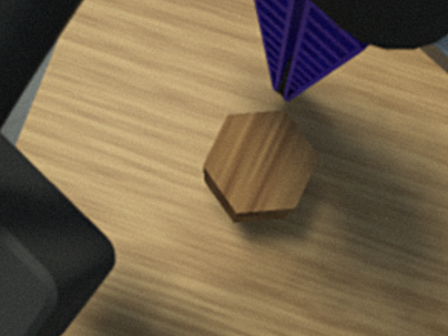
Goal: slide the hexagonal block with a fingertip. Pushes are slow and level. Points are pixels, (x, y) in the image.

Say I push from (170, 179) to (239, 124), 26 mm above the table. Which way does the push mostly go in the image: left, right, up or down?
right

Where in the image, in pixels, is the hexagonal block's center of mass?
(257, 169)

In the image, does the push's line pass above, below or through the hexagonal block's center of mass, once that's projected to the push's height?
Above it

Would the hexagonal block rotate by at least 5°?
Yes.
